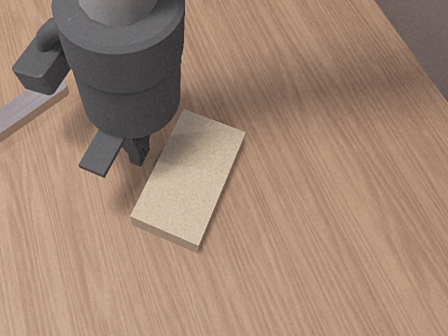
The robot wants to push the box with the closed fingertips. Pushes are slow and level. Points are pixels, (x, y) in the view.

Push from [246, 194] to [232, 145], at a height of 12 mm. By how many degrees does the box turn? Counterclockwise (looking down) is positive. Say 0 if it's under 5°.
12
